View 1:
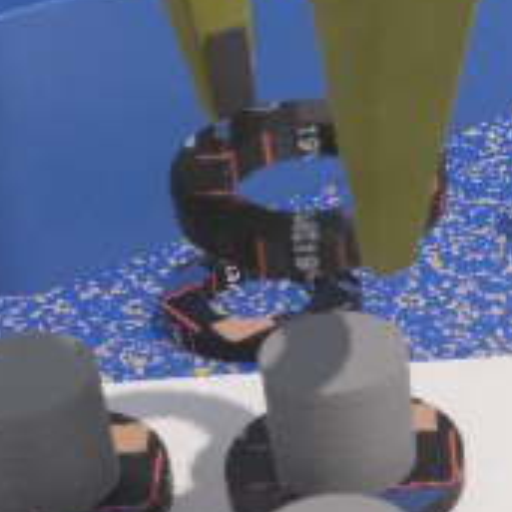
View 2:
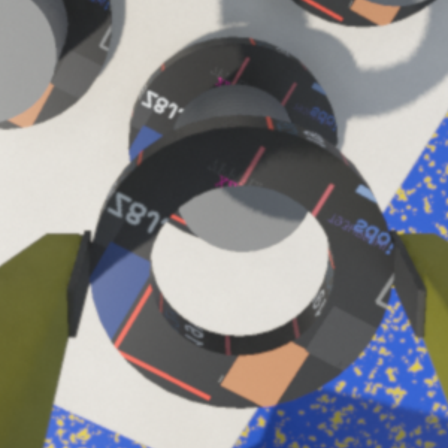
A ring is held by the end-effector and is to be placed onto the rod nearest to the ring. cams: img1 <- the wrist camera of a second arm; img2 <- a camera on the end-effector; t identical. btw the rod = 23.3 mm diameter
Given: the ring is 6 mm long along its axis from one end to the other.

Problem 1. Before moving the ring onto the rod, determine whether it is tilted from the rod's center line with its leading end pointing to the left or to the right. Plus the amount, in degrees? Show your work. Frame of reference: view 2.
Leading end at (239, 254)
10 mm back along its center line: (243, 288)
If it were straight, that would be at (247, 290)
The difference has a component of 4.0 px to the left
At about 8.04 px/mm, that's 4.0 / 8.04 = 0.5 mm
Its tail end leans asin(0.5 / 10) = 3° that way, so its leading end points to the right
Answer: right, 3°
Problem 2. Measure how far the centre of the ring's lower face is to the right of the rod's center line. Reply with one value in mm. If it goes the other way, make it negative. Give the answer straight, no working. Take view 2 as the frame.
-3.2
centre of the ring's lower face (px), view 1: (312, 198)
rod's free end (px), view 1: (333, 350)
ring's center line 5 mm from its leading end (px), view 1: (309, 169)
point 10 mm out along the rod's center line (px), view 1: (327, 297)
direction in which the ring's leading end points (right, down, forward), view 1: [-0.03, 0.77, 0.64]
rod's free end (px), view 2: (245, 187)
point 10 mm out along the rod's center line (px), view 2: (252, 212)
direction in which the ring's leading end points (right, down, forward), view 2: [0.00, -0.22, 0.97]
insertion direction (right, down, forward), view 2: [-0.06, -0.25, 0.97]
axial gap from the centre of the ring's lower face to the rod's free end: 29.8 mm
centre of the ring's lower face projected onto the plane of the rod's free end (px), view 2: (221, 174)
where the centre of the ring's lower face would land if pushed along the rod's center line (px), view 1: (332, 367)
